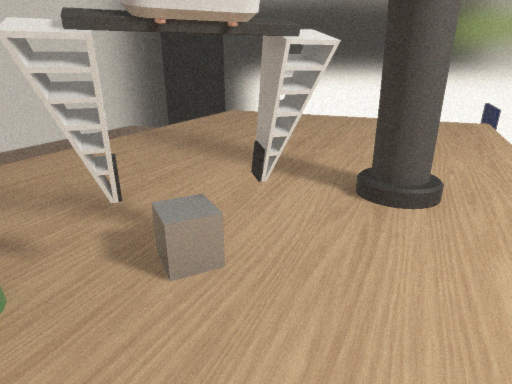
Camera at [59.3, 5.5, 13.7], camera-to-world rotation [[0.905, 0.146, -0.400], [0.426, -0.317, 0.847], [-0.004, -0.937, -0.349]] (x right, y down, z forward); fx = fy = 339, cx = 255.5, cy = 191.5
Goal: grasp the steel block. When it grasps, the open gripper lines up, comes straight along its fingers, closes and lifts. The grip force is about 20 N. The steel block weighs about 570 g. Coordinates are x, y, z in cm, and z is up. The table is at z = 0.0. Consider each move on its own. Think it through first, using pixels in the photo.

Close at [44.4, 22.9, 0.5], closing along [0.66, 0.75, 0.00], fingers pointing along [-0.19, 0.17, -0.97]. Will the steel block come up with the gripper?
Open fingertips: [112, 269] and [230, 244]
Their height above the table: 0.5 cm
Way in: clear.
The fingers overlap it by 4.1 cm from their tips.
Width at the pads: 3.9 cm
Once gripped, the pads press on it head-on.
Weight: about 570 g
Center of mass: [187, 234]
The pads can hold that.
Answer: Yes

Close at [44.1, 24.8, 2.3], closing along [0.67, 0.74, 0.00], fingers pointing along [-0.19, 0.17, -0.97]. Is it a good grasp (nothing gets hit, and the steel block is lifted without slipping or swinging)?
Open fingertips: [125, 232] and [237, 213]
Their height above the table: 2.3 cm
Way in: clear.
The fingers overlap it by 2.2 cm from their tips.
Width at the pads: 4.0 cm
Once gripped, the pads press on it head-on.
Weight: about 570 g
Center of mass: [187, 234]
The pads can hold that.
Answer: Yes

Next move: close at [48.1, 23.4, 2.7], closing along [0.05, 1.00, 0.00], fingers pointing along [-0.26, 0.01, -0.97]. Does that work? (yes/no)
Open fingertips: [178, 266] and [250, 212]
Their height above the table: 2.7 cm
Way in: clear.
The fingers overlap it by 1.5 cm from their tips.
They meet a corner or a slope.
That's too steep for friction to hold.
Answer: no
